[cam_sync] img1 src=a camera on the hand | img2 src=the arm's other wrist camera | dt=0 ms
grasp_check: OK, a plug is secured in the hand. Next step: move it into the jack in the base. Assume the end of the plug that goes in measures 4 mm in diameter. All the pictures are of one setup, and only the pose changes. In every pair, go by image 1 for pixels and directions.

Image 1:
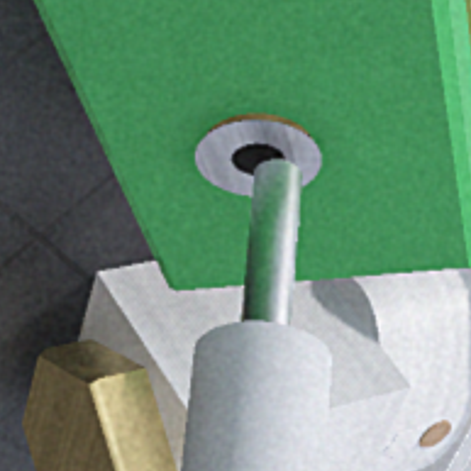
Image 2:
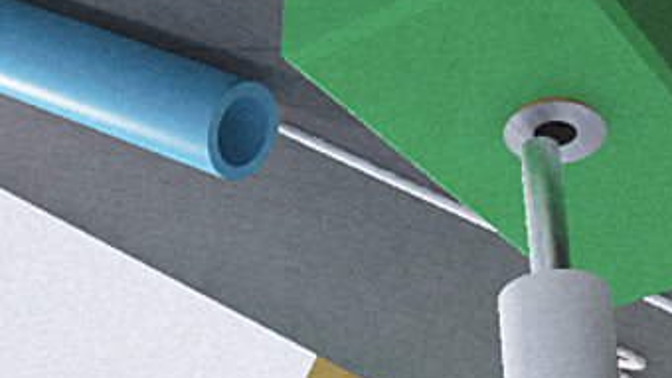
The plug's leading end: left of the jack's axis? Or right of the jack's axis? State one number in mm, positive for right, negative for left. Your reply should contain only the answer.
+1.7

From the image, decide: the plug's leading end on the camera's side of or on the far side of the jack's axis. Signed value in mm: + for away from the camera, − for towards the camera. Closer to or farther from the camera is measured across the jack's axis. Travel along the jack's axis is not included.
0.0

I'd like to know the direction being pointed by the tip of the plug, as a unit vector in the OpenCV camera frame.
[0.08, -0.90, 0.43]

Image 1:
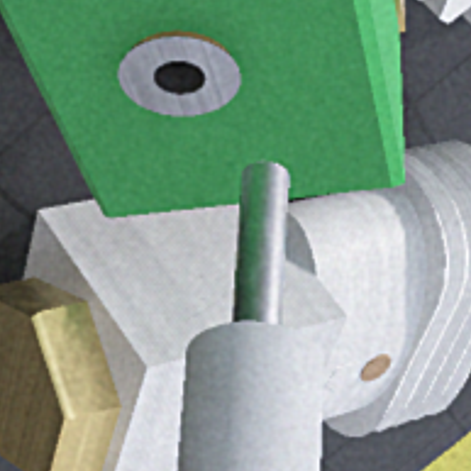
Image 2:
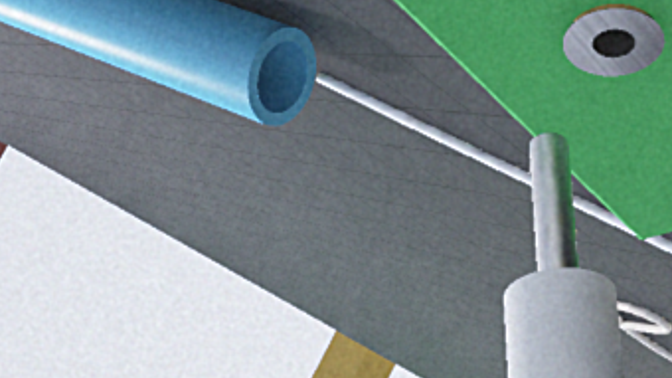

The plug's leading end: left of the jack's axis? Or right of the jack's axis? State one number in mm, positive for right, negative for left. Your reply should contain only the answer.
+7.4

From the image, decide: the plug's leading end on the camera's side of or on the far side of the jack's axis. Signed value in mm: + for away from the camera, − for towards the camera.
-0.6

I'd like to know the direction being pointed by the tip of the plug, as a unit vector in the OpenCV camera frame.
[0.05, -0.90, 0.44]

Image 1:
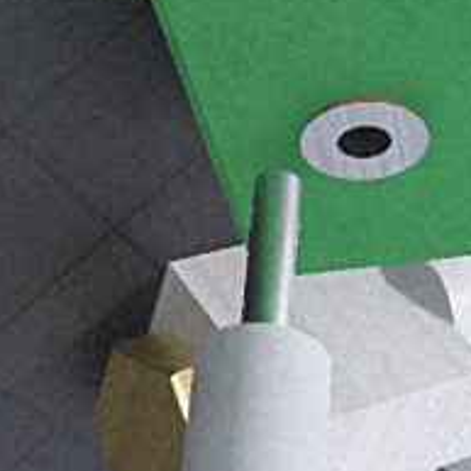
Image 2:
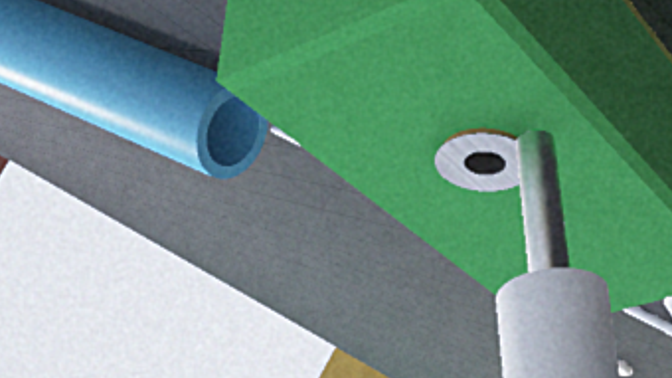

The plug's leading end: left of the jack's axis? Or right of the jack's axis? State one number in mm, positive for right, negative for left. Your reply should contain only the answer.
-7.2

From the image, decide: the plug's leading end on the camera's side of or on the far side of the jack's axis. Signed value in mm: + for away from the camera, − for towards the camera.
+3.5

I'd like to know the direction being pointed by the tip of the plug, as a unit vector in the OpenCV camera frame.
[0.08, -0.88, 0.47]

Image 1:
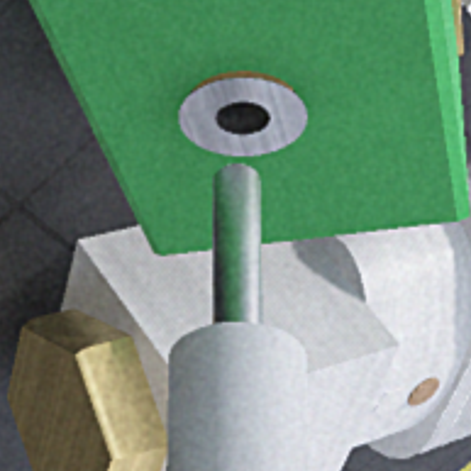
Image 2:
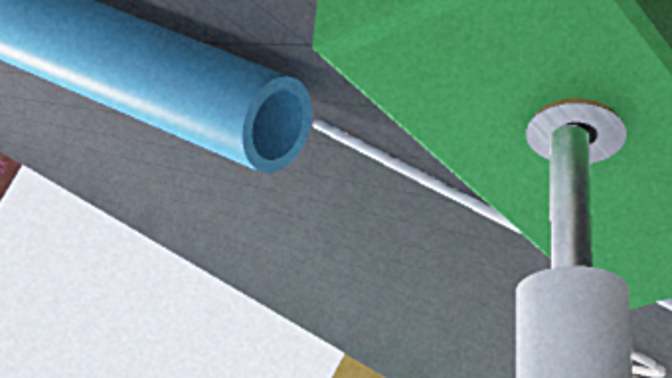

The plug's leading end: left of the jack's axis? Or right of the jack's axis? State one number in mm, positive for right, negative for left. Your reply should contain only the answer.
-0.6

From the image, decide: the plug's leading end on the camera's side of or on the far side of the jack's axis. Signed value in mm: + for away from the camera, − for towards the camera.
+4.1

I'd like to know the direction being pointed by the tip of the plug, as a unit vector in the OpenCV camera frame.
[-0.01, -0.89, 0.45]
